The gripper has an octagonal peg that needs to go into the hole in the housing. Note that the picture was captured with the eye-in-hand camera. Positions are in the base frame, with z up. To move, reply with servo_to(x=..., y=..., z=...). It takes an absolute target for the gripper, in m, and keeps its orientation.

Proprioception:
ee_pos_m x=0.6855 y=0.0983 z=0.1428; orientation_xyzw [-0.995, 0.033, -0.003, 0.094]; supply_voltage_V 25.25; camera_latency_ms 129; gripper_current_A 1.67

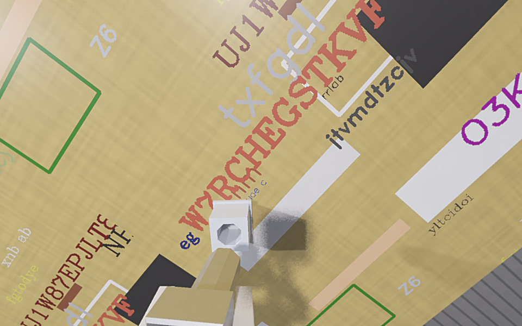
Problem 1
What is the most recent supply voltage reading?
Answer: 25.25 V

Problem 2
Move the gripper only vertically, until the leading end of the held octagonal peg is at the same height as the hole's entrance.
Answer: servo_to(x=0.6855, y=0.0983, z=0.0903)
